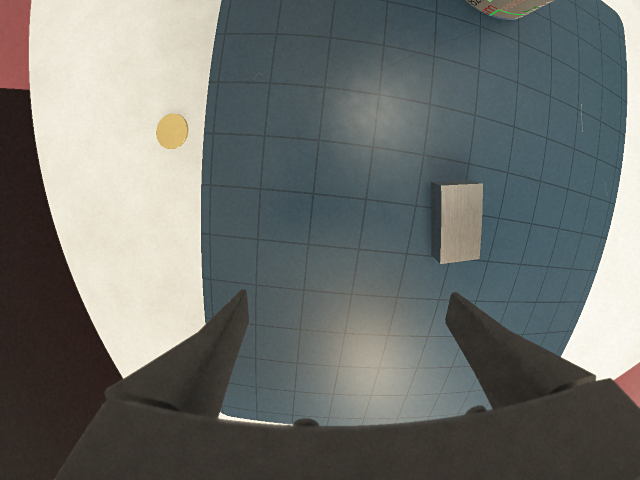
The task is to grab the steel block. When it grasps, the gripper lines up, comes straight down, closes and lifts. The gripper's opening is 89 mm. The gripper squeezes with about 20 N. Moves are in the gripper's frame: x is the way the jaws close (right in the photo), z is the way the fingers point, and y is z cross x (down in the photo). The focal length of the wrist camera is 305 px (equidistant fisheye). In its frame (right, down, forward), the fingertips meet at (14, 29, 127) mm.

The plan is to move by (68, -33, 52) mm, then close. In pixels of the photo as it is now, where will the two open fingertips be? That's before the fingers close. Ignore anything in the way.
(387, 208) and (517, 216)

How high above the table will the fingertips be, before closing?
7 mm

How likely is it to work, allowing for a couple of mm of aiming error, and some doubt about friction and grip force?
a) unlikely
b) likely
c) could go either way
b
